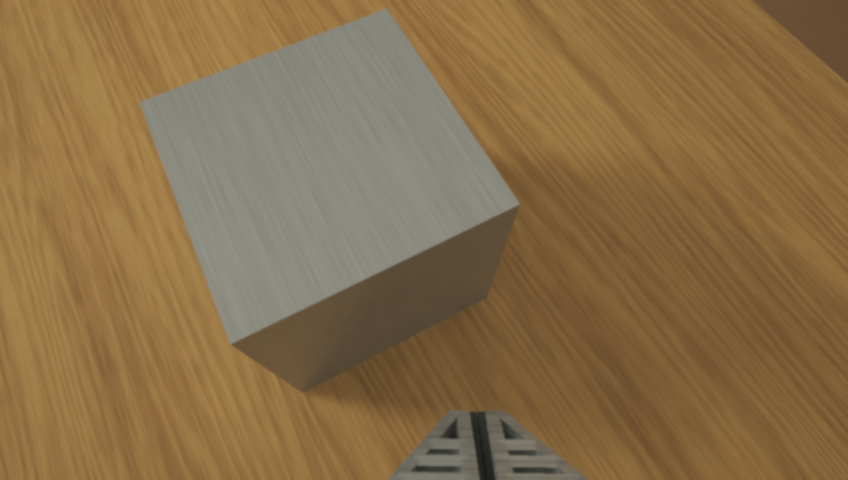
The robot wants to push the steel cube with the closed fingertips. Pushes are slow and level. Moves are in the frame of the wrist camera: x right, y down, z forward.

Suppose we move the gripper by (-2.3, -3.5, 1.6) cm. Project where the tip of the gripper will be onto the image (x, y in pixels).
(366, 251)

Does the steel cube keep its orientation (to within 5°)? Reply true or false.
true

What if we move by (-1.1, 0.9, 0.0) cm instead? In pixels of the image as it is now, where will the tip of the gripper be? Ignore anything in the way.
(419, 474)

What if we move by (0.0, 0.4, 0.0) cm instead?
(476, 450)

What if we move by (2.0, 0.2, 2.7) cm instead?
(545, 398)

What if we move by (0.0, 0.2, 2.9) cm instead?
(464, 395)
